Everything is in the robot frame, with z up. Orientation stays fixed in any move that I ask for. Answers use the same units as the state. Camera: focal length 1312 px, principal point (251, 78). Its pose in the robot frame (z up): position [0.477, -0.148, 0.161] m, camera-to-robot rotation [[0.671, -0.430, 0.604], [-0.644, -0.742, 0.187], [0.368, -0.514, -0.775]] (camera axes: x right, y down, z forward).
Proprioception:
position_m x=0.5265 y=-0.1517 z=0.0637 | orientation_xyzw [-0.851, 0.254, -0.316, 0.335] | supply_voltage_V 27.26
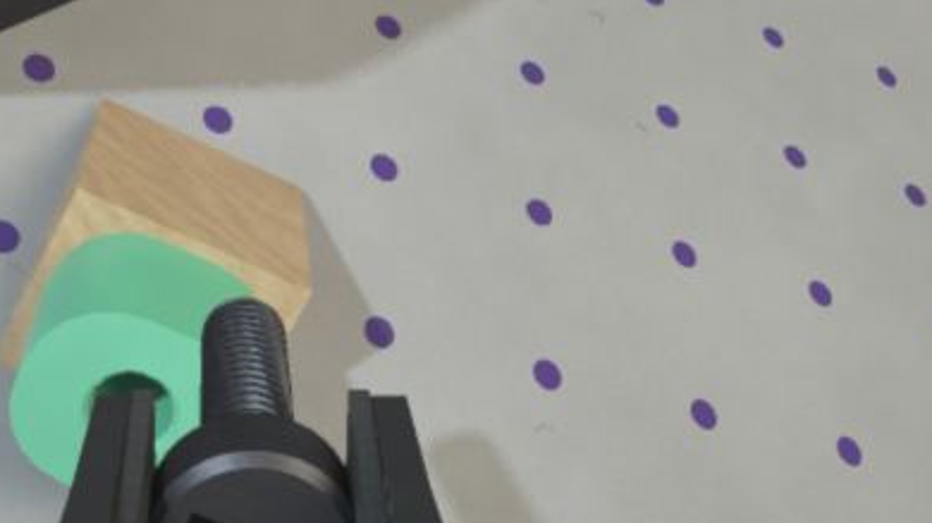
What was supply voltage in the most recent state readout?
27.26 V
